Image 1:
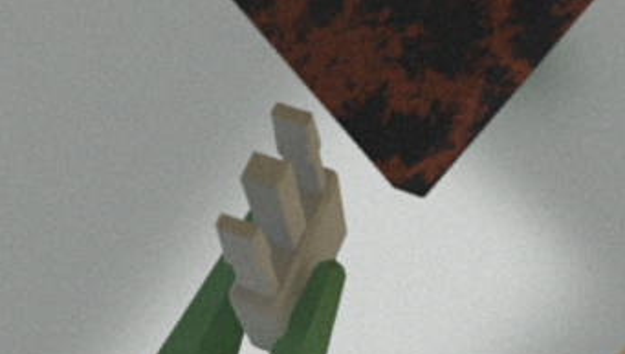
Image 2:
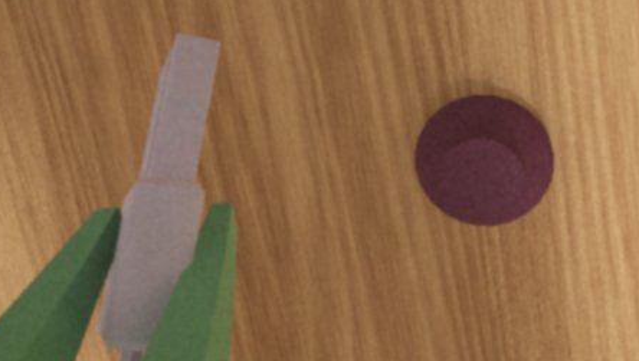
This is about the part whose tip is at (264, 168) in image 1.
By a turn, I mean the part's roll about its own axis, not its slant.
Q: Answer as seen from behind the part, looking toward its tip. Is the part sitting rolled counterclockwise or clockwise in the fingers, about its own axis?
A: clockwise

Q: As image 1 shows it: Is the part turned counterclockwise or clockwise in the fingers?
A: counterclockwise

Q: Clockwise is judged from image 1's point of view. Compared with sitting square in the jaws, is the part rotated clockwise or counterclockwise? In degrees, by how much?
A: counterclockwise, 24.8°

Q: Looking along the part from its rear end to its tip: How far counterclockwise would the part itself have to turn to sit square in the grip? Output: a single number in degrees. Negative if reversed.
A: 24.8
